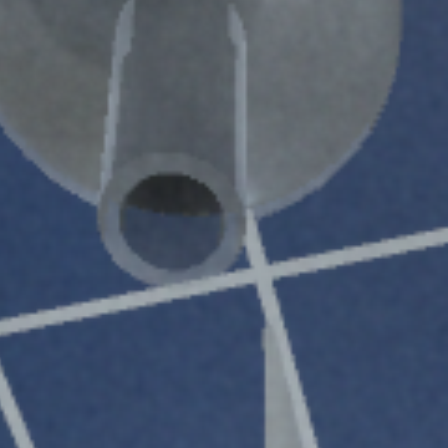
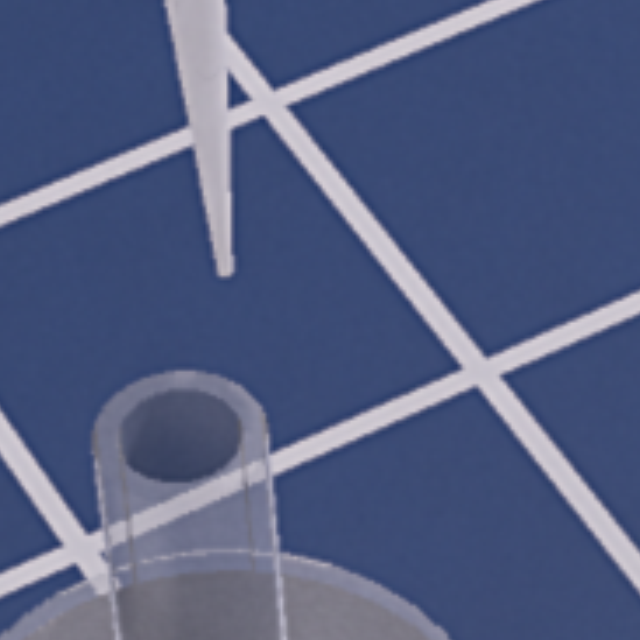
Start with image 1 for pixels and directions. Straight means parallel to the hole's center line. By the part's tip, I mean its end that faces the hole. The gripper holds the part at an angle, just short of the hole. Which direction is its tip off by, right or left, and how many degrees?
Left, 3 degrees

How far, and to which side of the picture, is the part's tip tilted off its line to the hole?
3° to the left

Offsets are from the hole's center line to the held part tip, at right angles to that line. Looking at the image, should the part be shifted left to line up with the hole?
Yes

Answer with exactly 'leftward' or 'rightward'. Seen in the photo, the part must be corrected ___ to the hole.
leftward

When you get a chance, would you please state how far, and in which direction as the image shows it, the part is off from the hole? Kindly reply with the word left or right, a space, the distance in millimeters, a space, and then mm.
right 9.9 mm

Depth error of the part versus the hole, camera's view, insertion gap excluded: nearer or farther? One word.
farther

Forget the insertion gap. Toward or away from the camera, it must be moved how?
Toward the camera
